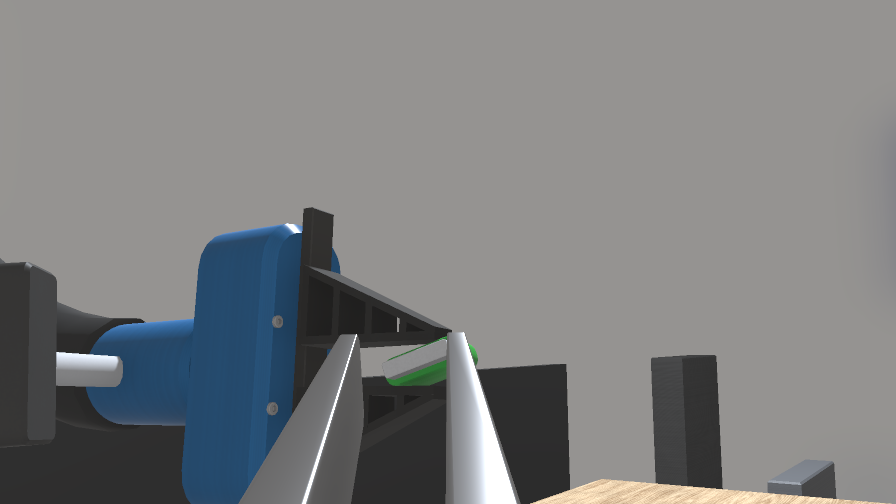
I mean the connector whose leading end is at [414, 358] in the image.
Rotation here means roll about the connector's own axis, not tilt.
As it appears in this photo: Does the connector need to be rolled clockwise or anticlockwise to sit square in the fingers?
clockwise
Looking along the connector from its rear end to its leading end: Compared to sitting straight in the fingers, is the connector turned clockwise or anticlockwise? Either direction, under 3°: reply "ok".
clockwise
